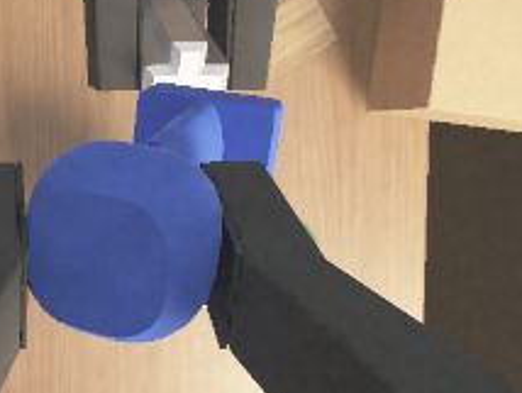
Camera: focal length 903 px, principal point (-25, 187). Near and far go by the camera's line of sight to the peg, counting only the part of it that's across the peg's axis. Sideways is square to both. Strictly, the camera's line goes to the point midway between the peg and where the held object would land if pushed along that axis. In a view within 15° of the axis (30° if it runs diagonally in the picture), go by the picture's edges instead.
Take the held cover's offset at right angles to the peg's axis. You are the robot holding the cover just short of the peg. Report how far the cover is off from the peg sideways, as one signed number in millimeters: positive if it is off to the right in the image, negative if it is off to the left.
-2.5 mm
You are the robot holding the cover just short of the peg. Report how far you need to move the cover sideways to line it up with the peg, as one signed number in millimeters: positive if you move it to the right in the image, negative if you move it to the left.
+2.5 mm
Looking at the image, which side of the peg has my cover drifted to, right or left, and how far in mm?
Left, 2.5 mm
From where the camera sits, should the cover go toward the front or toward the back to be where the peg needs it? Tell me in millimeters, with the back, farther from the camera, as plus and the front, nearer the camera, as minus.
+3.6 mm
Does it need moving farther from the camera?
Yes.
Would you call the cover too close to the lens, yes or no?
Yes
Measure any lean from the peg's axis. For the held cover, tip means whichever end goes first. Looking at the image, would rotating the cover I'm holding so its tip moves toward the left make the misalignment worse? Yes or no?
No
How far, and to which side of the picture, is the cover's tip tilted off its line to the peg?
19° to the right
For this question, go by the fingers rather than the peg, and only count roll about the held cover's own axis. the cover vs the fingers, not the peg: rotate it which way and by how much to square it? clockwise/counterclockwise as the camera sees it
counterclockwise, 3°
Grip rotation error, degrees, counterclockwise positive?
-3°
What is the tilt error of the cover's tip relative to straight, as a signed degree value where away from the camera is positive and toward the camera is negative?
+25°
